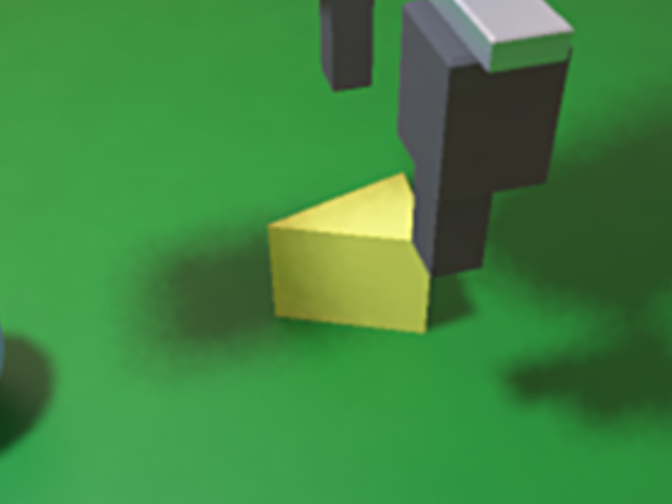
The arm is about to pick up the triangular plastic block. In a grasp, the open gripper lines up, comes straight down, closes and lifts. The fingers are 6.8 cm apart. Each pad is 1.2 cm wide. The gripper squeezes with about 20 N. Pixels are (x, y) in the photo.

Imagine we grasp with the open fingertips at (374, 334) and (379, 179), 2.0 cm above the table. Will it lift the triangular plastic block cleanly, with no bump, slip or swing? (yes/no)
yes
